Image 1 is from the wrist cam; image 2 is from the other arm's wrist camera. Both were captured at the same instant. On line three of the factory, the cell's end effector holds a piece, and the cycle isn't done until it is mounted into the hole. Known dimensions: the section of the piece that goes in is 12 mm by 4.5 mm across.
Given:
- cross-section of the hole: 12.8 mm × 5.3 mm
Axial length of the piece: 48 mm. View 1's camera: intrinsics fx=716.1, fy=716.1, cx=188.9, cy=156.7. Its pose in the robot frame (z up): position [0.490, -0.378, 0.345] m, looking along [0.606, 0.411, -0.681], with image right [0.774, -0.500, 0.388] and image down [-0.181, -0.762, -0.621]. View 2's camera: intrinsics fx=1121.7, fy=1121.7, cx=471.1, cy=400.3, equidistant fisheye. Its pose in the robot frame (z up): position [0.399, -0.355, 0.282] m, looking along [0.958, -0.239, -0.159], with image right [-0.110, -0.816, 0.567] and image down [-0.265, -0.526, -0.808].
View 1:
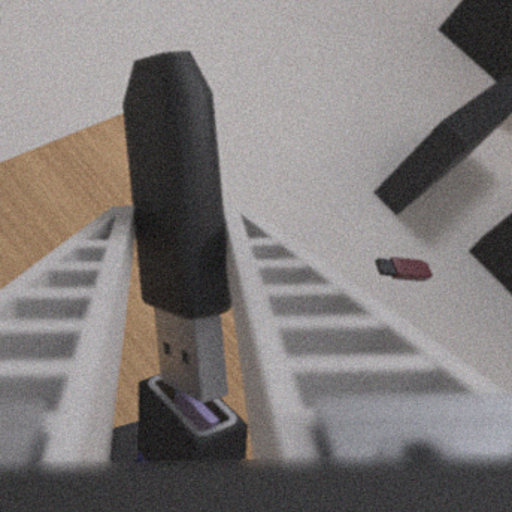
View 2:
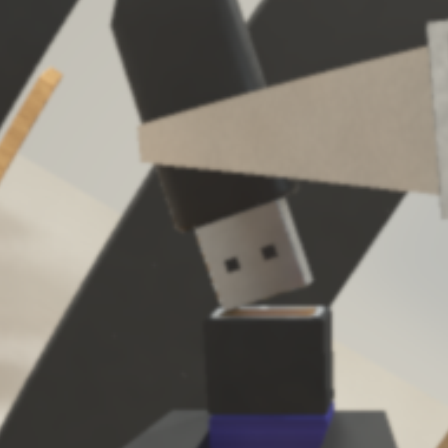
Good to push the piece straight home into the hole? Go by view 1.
Not yet. Swing the piece's back end 7.8° right and 16.4° to the near side, pivoting on its tip. Roll it 2.1° counterclockwise, as seen from its back end. Then push it straight in.
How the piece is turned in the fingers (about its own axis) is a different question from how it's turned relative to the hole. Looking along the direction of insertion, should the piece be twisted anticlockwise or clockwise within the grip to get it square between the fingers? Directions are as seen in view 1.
clockwise
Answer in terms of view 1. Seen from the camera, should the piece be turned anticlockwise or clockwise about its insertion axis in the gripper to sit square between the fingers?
Clockwise
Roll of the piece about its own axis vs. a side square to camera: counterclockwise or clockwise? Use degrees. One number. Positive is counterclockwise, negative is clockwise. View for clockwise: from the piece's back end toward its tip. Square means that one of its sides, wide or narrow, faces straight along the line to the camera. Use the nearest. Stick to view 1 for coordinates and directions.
28.6
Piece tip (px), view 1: (193, 388)
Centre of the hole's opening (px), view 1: (191, 400)
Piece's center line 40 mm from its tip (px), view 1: (166, 109)
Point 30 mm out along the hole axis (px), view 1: (199, 208)
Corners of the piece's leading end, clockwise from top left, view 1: (160, 381), (186, 373), (229, 395), (201, 404)
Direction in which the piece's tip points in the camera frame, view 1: [0.09, 0.99, 0.04]
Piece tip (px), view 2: (268, 297)
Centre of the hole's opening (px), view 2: (268, 312)
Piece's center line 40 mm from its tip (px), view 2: (174, 14)
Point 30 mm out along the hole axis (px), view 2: (262, 85)
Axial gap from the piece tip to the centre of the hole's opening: 2.0 mm
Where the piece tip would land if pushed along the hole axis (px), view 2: (269, 311)
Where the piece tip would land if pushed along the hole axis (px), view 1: (193, 399)
